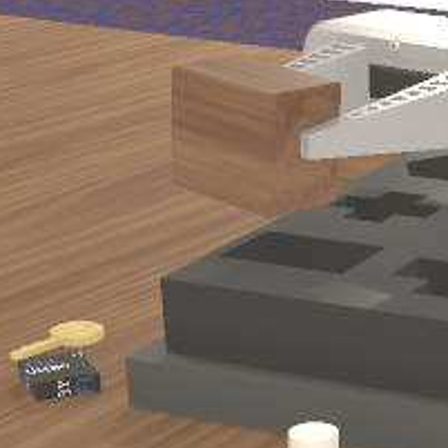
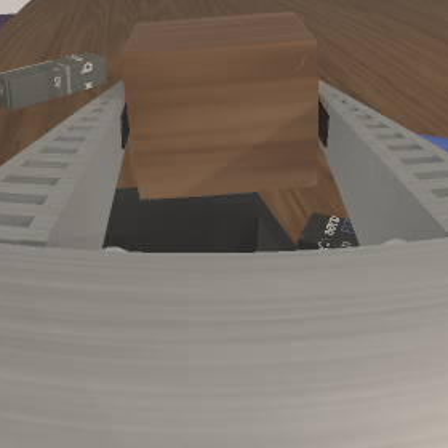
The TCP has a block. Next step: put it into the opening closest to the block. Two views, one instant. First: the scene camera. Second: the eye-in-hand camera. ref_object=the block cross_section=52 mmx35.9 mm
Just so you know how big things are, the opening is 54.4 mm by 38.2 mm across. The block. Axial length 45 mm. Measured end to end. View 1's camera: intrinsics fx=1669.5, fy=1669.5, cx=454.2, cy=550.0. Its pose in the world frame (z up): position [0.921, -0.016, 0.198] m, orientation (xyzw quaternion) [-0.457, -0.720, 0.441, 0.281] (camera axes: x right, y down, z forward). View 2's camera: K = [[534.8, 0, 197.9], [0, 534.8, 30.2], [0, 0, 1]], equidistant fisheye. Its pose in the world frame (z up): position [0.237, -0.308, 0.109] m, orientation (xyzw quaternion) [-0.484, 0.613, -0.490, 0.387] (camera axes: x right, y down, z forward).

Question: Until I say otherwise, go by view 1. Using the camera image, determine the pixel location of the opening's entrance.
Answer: (303, 251)
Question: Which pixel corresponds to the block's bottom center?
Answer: (253, 193)
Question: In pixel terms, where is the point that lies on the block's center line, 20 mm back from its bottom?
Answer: (254, 141)
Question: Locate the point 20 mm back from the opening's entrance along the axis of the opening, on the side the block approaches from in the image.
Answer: (301, 201)
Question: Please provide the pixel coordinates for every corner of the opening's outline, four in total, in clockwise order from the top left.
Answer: (217, 256), (267, 230), (387, 247), (341, 274)
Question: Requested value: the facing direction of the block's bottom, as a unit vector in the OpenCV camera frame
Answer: [-0.08, 0.88, 0.48]
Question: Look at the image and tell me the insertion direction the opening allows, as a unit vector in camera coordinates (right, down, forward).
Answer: [0.00, 0.89, 0.45]
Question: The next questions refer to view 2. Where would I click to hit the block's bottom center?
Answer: (226, 166)
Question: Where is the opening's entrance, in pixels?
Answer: (197, 259)
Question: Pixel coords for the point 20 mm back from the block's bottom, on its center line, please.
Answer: (222, 109)
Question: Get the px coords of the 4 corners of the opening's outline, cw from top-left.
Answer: (104, 236), (258, 216), (302, 280), (118, 310)
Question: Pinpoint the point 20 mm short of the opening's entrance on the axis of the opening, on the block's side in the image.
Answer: (197, 206)
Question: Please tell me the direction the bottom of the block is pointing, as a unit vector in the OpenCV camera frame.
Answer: [0.08, 0.97, 0.25]
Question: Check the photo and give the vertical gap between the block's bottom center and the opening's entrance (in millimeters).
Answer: 25.0
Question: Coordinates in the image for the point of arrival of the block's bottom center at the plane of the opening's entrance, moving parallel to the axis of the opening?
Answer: (224, 230)
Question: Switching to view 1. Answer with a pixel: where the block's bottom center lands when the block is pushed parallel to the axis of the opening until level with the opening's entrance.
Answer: (256, 257)
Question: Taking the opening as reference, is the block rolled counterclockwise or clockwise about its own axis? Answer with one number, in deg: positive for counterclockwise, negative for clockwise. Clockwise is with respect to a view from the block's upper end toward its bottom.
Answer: -14
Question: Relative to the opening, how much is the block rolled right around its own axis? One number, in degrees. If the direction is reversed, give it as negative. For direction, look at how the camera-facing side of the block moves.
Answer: -14
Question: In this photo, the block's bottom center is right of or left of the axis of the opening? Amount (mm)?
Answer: 18.0 mm left
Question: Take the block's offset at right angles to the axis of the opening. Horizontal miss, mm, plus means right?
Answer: -18.0 mm
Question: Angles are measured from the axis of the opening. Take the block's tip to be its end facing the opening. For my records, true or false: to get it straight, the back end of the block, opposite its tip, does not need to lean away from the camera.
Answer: False
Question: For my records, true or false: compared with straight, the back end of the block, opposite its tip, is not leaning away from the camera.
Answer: True
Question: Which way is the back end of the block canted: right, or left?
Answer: It's canted right.
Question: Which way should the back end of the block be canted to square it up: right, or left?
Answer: It should be canted left.
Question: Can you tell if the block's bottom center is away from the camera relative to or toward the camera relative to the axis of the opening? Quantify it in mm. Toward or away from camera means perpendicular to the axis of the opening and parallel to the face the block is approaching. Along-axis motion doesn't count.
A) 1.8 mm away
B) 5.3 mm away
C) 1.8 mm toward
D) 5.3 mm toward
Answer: D
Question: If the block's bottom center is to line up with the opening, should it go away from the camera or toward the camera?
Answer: Away
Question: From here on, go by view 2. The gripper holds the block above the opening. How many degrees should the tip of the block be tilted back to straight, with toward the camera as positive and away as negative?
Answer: +2°
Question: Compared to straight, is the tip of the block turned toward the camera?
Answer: No
